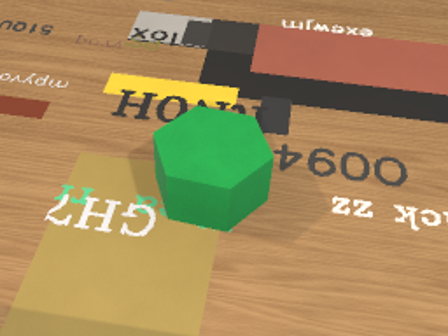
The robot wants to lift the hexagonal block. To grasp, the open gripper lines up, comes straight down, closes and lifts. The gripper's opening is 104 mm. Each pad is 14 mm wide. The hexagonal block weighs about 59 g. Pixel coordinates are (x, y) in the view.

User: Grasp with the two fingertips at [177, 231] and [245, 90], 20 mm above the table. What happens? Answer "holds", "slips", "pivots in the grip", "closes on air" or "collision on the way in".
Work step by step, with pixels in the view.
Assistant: Way in: clear.
The fingers overlap it by 10 mm from their tips.
Width at the pads: 50 mm
Once gripped, the pads press on it head-on.
Weight: about 59 g
Center of mass: [211, 167], 0 mm horizontally from the middle of where it's gripped
The pads can hold that.
Answer: holds
